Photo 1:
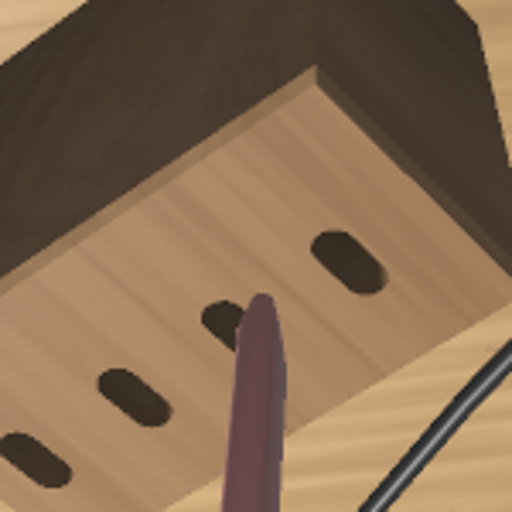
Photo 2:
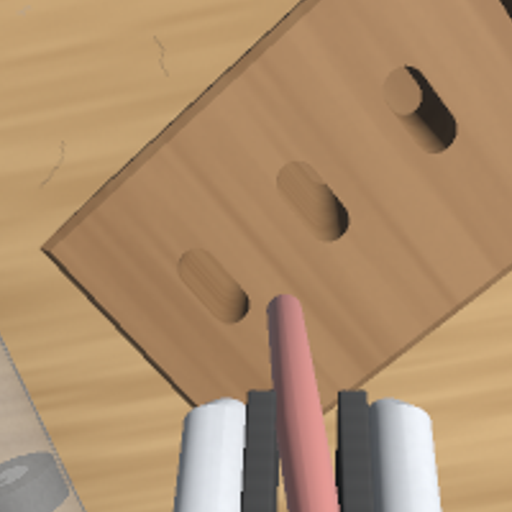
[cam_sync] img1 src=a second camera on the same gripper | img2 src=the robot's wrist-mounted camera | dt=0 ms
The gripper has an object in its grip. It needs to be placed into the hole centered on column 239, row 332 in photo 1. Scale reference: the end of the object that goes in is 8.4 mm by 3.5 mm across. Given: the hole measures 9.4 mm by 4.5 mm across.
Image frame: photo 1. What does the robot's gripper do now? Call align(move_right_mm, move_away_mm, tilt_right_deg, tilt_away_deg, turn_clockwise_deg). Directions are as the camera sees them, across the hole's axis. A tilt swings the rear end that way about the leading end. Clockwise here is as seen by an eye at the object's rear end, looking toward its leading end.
align(-2.4, 10.8, 3, -1, -30)
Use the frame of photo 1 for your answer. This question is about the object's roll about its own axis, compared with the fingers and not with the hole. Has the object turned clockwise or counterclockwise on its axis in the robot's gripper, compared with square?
counterclockwise
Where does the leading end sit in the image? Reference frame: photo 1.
x=265, y=313
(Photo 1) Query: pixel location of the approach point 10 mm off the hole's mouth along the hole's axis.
x=237, y=421
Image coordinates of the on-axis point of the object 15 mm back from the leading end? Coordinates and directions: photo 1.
x=254, y=467
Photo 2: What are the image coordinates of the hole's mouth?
x=312, y=202
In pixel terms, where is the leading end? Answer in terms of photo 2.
x=287, y=323
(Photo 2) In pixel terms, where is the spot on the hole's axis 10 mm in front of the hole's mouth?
x=313, y=222
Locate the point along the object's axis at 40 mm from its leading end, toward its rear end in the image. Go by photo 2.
x=311, y=496
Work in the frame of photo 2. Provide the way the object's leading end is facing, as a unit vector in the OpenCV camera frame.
[-0.06, -0.43, 0.90]
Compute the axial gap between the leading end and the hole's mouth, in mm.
7.7 mm
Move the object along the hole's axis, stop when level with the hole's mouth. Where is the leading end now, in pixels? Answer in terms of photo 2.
x=288, y=302
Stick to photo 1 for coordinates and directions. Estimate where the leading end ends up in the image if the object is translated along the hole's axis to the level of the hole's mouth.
x=266, y=249
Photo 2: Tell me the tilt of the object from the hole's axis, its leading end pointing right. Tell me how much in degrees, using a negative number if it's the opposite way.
-3
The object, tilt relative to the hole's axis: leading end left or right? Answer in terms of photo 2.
left
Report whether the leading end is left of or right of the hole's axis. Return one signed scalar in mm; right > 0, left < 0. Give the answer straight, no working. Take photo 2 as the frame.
-2.6
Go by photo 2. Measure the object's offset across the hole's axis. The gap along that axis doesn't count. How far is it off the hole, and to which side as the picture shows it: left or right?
2.6 mm to the left
